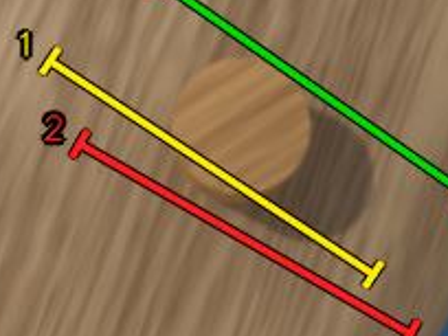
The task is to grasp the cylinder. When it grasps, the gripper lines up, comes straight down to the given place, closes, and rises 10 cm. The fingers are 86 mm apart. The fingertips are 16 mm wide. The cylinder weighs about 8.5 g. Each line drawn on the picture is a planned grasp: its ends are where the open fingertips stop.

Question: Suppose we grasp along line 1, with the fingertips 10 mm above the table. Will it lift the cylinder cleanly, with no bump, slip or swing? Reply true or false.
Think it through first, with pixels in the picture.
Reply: Open fingertips: (50, 61) and (373, 274)
Way in: clear.
The fingers overlap it by 11 mm from their tips.
Width at the pads: 28 mm
Once gripped, the pads press on it about 10° from head-on.
Weight: about 8.5 g
Center of mass: (239, 134), 9 mm horizontally from the middle of where it's gripped
The pads can hold that.
Answer: true
